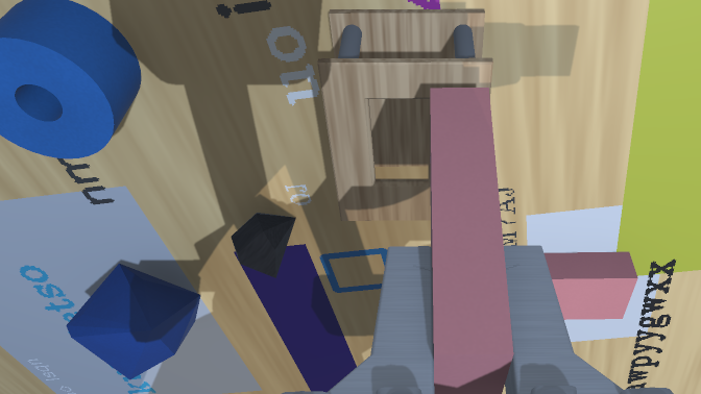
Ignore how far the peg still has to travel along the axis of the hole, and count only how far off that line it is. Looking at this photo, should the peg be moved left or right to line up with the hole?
It should be moved left.
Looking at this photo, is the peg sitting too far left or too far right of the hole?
It's sitting too far right.
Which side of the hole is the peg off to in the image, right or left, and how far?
Right, 14.1 mm
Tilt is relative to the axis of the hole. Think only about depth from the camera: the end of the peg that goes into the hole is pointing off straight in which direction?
Toward the camera
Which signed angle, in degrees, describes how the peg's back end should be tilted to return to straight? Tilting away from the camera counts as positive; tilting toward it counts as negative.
-10°
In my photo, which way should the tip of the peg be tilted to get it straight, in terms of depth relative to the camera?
Away from the camera
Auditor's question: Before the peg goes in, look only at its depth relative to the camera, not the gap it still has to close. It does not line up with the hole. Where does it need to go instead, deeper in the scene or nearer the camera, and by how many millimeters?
Deeper in the scene, 9.2 mm
